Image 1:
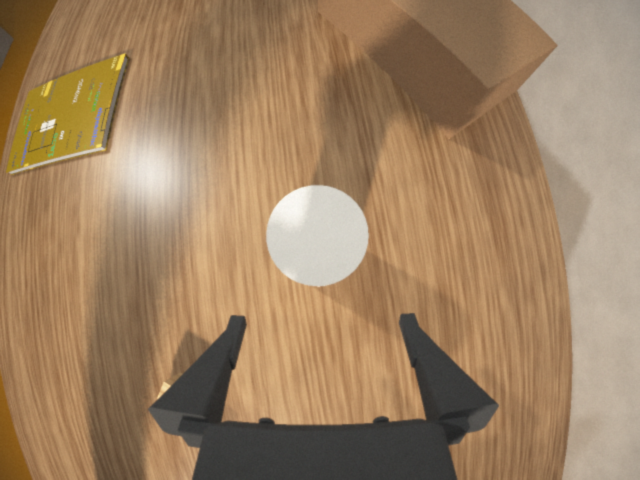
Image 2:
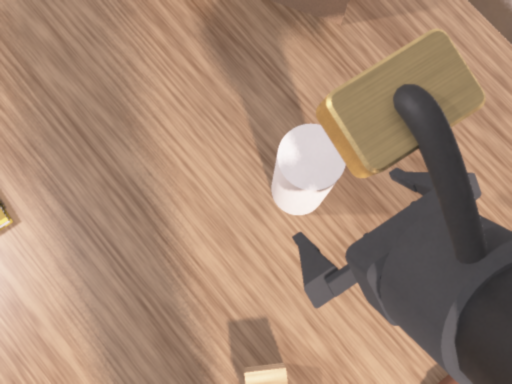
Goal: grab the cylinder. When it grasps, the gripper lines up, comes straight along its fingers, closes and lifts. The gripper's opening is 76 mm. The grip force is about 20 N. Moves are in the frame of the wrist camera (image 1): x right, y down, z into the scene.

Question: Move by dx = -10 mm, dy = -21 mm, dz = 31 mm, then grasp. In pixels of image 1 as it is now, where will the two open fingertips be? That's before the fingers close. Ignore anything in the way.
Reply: [240, 272] and [370, 271]

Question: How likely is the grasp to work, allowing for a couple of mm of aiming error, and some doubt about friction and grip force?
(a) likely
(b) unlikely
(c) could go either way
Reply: b
